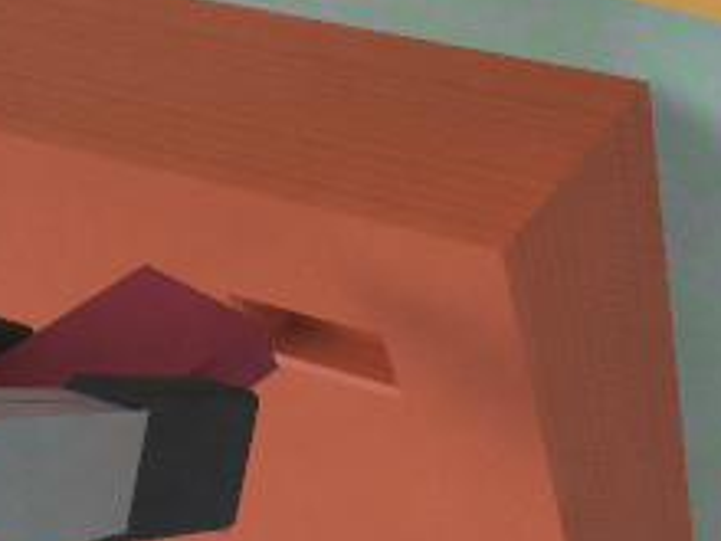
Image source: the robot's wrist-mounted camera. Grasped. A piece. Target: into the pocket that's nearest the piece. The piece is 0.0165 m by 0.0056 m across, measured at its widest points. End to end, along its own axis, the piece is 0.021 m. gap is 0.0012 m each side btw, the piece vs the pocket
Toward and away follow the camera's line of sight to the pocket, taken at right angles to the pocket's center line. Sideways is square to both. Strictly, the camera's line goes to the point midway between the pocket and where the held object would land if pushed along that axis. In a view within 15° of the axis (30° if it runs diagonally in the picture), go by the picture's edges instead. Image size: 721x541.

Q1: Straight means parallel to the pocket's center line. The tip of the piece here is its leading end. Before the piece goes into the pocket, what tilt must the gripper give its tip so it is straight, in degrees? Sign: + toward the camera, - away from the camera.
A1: -8°
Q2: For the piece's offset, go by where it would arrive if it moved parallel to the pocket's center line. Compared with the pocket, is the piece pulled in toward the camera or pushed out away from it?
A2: Pulled in
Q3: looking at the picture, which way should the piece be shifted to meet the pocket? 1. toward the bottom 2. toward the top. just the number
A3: 1
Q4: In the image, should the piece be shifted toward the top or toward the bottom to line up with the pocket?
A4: Toward the bottom
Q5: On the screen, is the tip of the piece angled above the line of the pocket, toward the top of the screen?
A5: No
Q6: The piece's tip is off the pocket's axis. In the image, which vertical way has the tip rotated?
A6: Down
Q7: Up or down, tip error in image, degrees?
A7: Down 8°
